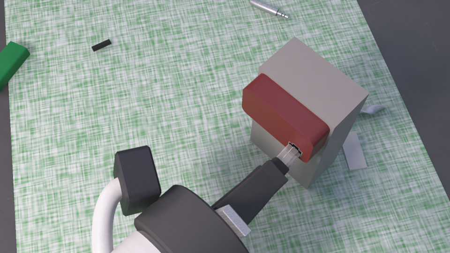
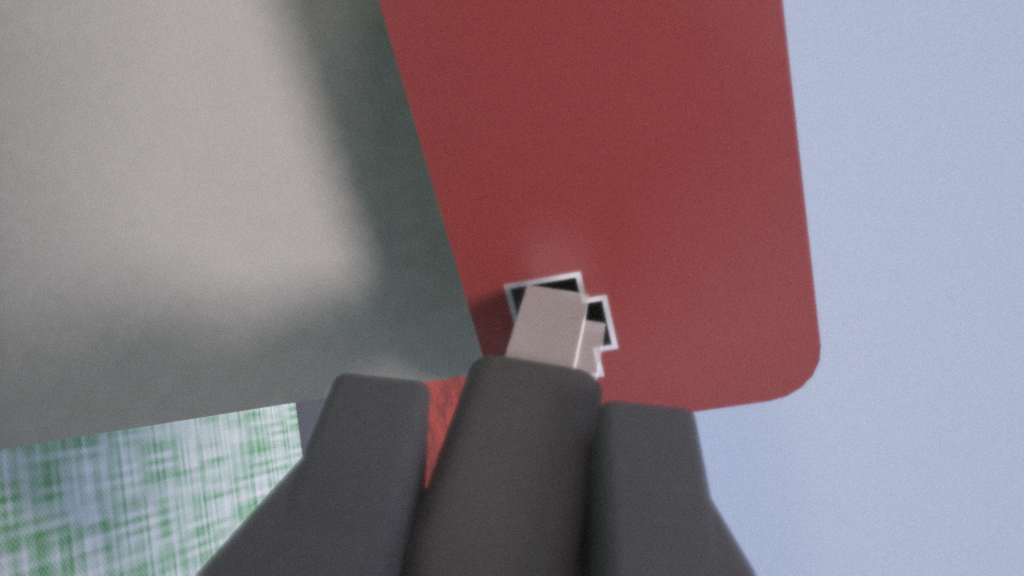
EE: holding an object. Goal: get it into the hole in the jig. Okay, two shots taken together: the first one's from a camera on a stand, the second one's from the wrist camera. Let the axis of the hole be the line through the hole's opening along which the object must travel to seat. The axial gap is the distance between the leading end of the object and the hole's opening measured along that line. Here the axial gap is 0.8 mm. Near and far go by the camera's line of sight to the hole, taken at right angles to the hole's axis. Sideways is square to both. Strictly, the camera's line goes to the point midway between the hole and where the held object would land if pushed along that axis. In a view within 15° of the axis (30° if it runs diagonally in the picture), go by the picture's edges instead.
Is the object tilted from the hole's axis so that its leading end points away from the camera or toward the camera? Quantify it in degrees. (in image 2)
toward, 4 deg

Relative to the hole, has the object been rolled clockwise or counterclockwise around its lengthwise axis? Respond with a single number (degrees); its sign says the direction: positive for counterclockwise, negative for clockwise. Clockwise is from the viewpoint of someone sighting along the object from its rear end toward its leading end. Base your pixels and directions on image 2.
-18

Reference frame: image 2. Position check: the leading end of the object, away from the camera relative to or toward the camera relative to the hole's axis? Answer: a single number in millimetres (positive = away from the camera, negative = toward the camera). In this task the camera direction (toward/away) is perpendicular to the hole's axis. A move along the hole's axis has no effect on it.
-0.2

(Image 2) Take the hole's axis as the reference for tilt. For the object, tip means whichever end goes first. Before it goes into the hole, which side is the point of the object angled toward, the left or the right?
It's angled toward the right.
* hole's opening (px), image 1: (294,149)
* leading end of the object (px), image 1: (294,149)
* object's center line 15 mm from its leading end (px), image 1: (281,163)
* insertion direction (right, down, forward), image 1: [0.70, -0.63, 0.33]
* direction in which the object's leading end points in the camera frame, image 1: [0.67, -0.70, 0.25]
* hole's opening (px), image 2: (554,331)
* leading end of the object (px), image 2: (553,333)
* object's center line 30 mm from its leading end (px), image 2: (503,530)
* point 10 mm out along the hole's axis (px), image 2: (550,380)
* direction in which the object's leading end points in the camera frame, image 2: [0.17, -0.51, 0.84]
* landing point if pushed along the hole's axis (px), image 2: (553,329)
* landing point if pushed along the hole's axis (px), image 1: (294,149)
